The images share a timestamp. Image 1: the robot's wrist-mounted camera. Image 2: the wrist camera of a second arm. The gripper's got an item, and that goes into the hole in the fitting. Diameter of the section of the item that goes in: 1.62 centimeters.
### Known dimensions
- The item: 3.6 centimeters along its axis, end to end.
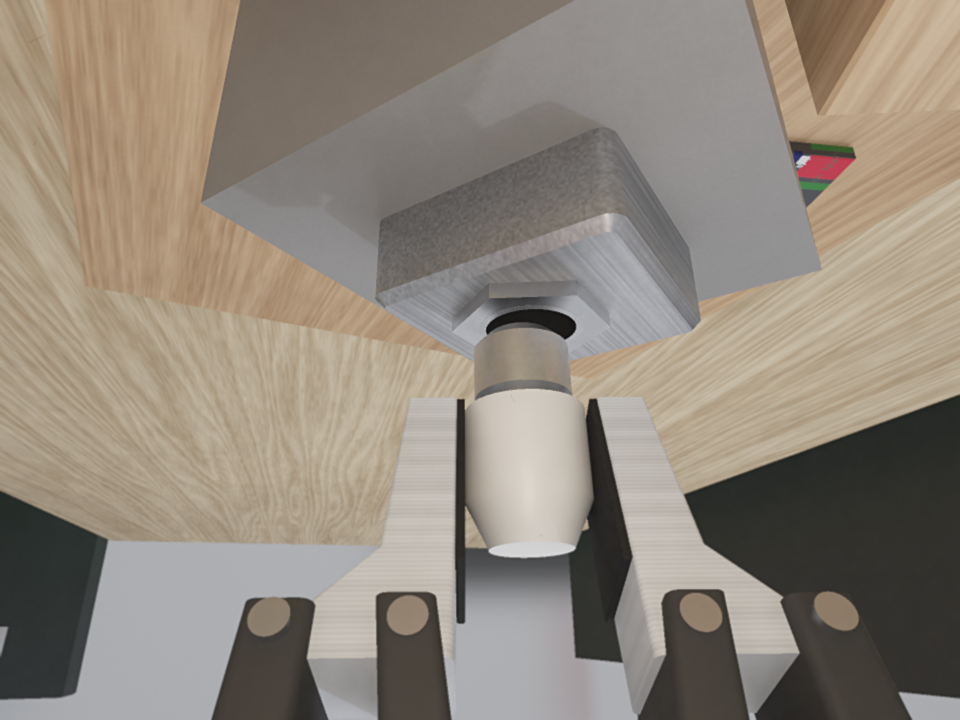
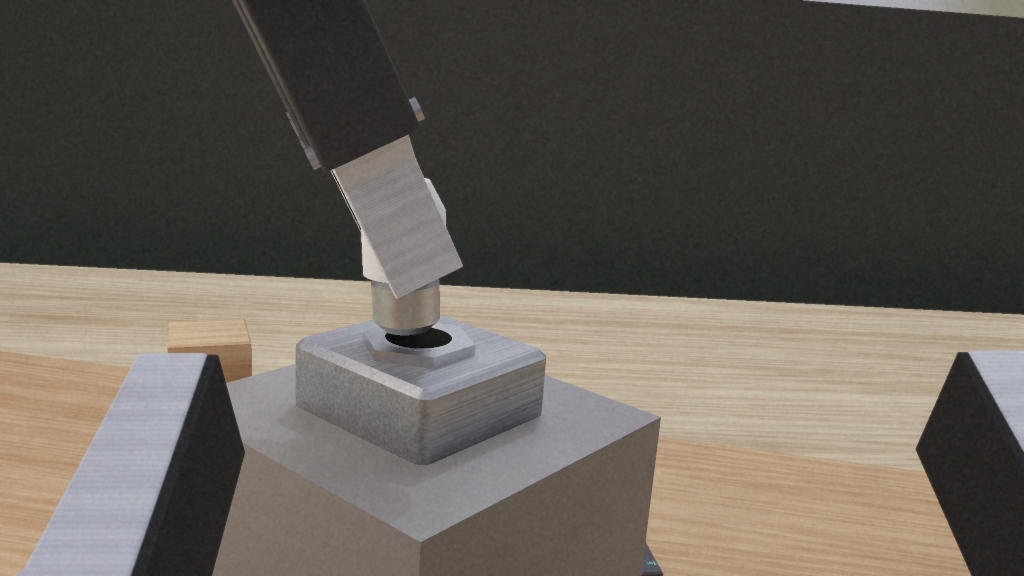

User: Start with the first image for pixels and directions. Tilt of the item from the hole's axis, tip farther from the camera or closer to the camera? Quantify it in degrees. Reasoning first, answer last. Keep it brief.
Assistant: If it were straight, the item would be seen about 65° from end-on
It's seen about 62° from end-on
Its back end leans 65 - 62 = 3° closer to the camera, so its tip points farther from the camera
Answer: 3 degrees farther
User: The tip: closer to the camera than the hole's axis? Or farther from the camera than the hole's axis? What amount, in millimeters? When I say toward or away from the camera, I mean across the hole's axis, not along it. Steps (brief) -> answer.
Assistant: The first image: tip at (519, 338), hole at (530, 329)
The second image: tip at (406, 327), hole at (418, 337)
Let g be the gap along the axis, d the offset away from the first image's camera, and s the offset to the right in the first image
s ≈ -2.0 mm
In the first image it looks 1.5 mm out along the axis: 0.9 g + 0.43 d = 1.5
In the second image it looks -3.0 mm across the axis (right is positive): 0.95 d - 0.3 s = -3.0
Solving: g = 3.5 mm, d = -3.8 mm
Answer: 3.8 mm closer
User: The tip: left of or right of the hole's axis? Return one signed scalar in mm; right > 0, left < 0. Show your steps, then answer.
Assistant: Tip at (519, 338), hole at (530, 329)
Gap along the axis ≈ 3.4 mm
Pushed straight in, it lands at (519, 320)
Its miss has a component of 11.4 px left
Scale that way ≈ 5.6 px/mm
Offset = 11.4 / 5.6 = 2.0 mm
Answer: -2.0
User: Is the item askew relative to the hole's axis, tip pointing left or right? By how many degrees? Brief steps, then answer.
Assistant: Tip at (519, 338)
30 mm back along its center line: (529, 510)
If it were straight, that would be at (526, 513)
The difference has a component of 3.2 px right
At about 6.49 px/mm, that's 3.2 / 6.49 = 0.5 mm
Its back end leans asin(0.5 / 30) = 1° that way, so its tip points left
Answer: 1 degree left
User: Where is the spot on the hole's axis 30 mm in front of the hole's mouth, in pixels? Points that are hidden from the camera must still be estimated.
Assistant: (538, 495)
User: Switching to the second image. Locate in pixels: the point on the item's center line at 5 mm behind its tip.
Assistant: (406, 307)
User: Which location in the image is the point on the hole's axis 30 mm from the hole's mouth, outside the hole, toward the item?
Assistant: (424, 218)
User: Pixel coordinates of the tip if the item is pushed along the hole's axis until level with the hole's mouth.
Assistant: (406, 340)
